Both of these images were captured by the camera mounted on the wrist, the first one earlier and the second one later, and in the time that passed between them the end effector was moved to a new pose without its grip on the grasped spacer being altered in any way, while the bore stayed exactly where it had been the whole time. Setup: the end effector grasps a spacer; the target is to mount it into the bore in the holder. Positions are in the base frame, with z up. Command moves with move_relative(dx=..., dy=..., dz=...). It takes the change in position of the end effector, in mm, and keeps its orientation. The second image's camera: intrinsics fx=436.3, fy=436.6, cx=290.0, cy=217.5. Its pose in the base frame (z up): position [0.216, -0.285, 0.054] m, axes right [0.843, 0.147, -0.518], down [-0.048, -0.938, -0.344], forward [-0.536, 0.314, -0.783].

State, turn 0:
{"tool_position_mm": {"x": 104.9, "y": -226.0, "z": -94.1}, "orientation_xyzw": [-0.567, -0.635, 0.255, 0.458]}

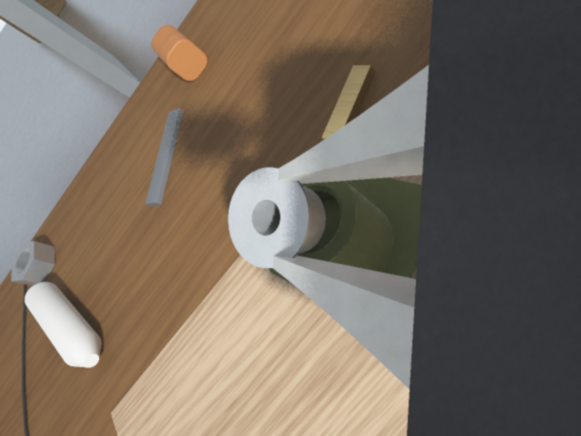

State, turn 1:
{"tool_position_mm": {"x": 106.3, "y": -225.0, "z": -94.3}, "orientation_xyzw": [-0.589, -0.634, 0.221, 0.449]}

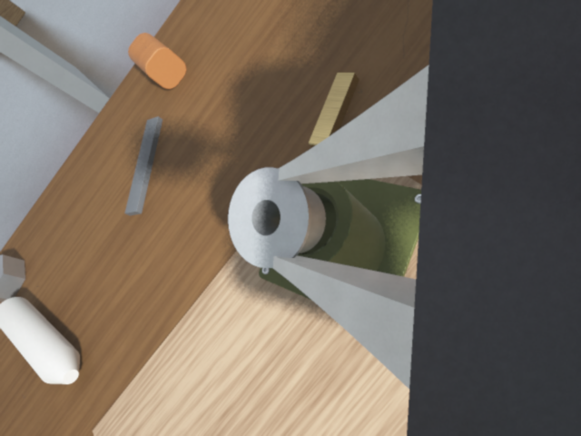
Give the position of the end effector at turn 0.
{"x": 104.9, "y": -226.0, "z": -94.1}

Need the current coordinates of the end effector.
{"x": 106.3, "y": -225.0, "z": -94.3}

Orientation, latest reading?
[-0.589, -0.634, 0.221, 0.449]

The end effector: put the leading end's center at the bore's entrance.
move_relative(dx=-0.9, dy=2.1, dz=-8.7)
